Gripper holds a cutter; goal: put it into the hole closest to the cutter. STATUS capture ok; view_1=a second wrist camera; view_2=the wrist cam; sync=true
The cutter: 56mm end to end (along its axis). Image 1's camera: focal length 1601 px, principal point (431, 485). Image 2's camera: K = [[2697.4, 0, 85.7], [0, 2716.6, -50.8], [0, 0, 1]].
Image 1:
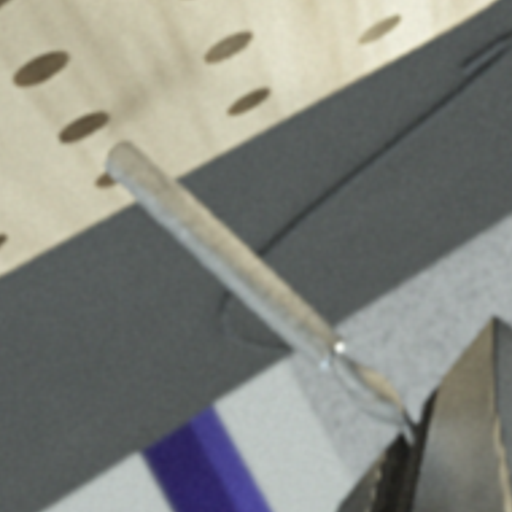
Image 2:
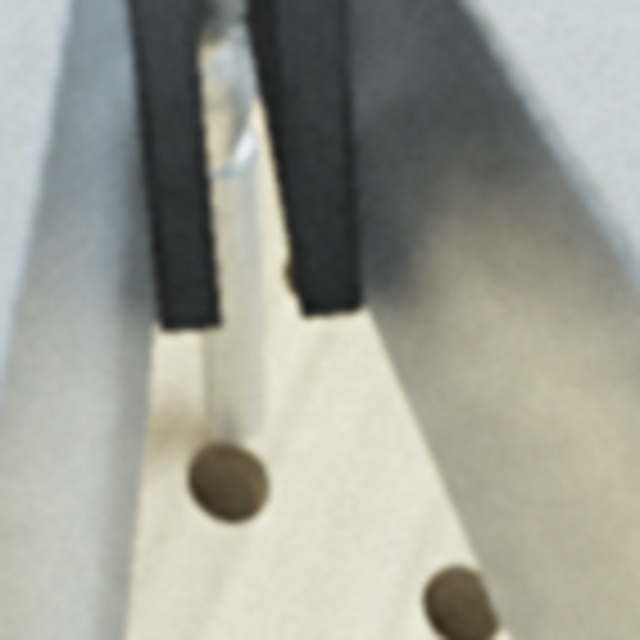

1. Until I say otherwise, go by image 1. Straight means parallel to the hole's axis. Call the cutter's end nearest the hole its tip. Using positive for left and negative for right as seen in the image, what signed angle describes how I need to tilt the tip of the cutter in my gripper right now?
-17°
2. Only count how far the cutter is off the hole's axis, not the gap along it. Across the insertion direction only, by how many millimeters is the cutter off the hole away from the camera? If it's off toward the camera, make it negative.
+2.2 mm
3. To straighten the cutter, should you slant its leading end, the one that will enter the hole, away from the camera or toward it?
toward
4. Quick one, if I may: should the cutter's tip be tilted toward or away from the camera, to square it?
Toward
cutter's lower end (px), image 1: (116, 153)
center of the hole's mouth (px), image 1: (83, 127)
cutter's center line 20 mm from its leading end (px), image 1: (289, 315)
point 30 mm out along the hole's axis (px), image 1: (261, 447)
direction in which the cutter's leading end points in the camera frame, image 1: [-0.72, -0.68, 0.11]
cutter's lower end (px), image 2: (236, 417)
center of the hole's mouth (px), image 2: (228, 482)
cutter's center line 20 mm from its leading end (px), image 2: (225, 208)
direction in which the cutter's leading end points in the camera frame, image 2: [0.07, 0.61, 0.79]
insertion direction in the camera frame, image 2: [-0.22, 0.53, 0.82]
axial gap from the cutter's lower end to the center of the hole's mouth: 2.3 mm
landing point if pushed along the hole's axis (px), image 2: (224, 435)
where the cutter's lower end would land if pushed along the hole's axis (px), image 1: (102, 129)
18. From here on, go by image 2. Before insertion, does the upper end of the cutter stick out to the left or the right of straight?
left
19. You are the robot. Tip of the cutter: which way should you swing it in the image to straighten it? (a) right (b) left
b
